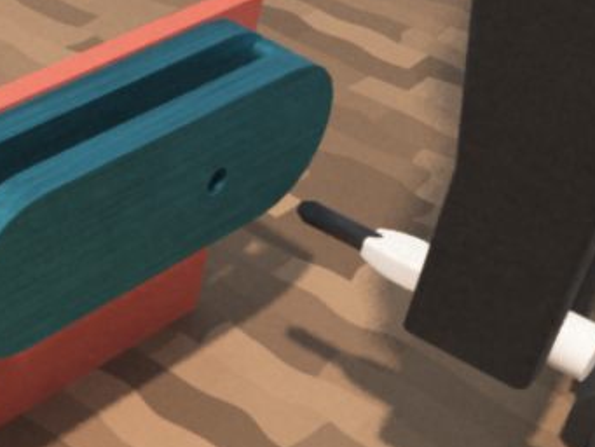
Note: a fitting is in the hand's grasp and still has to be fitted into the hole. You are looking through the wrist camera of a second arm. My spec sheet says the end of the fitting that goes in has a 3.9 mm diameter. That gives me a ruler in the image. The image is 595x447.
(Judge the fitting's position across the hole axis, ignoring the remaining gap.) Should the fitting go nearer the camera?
Yes
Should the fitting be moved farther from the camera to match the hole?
No
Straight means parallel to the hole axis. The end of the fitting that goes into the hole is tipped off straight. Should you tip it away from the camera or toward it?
away
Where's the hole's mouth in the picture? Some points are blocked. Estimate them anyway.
(218, 181)
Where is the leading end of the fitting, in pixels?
(300, 206)
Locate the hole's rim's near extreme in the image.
(212, 177)
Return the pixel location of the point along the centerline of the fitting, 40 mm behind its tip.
(532, 324)
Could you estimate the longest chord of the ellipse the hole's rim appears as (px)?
29 px
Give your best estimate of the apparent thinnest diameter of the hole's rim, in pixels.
13 px
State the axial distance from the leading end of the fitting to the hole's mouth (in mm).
8 mm
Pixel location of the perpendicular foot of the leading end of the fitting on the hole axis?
(258, 205)
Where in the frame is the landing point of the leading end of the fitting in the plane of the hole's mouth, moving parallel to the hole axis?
(261, 183)
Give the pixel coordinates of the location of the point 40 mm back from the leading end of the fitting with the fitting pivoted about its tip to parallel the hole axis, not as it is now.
(518, 336)
